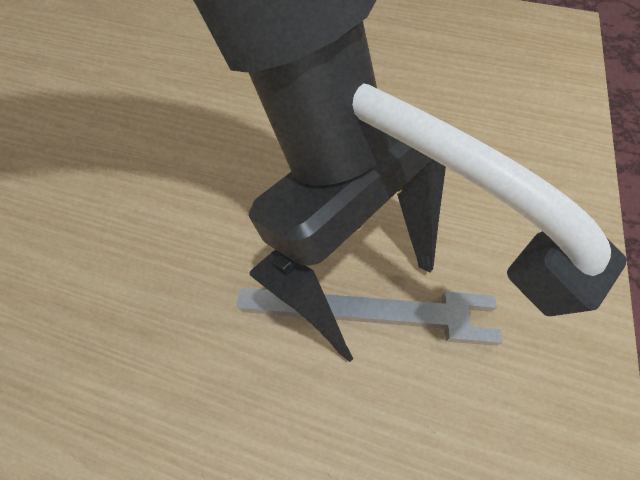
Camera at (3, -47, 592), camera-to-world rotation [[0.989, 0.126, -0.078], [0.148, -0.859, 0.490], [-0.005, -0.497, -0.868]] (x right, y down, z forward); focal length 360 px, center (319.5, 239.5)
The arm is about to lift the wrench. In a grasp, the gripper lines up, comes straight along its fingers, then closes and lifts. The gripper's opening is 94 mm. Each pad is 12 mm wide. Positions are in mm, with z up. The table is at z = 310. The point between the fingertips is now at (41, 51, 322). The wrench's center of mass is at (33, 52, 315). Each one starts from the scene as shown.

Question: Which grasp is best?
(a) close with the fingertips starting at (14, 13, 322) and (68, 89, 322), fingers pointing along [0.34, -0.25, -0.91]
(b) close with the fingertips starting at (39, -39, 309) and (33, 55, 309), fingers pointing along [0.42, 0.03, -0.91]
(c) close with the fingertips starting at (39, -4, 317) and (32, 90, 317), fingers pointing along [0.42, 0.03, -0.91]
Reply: (c)

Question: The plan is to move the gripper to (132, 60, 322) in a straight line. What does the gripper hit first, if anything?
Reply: Nothing

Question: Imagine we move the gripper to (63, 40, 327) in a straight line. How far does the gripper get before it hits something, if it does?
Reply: All the way

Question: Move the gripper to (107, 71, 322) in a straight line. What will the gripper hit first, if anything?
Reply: Nothing

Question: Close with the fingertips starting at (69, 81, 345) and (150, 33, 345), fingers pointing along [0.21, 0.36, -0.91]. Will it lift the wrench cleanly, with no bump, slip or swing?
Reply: No.

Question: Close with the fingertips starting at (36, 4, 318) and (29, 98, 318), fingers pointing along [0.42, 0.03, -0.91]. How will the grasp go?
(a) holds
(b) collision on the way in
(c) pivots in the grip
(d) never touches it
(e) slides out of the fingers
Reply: a

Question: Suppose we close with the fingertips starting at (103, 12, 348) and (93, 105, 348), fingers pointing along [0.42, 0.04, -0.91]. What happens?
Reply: The fingers miss it, and close on air.

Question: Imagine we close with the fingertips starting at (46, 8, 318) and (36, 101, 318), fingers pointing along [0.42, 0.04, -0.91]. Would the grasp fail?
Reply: No

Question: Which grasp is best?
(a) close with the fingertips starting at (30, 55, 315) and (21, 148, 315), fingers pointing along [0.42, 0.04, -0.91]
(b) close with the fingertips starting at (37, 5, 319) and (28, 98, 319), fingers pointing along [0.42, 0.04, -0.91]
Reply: (b)

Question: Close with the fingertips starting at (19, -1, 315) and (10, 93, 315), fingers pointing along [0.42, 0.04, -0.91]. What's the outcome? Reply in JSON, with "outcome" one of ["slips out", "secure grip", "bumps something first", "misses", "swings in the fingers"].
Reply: {"outcome": "secure grip"}

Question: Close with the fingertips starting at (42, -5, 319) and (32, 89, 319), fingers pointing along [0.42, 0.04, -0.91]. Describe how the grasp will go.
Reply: It's held firmly, and lifts cleanly.
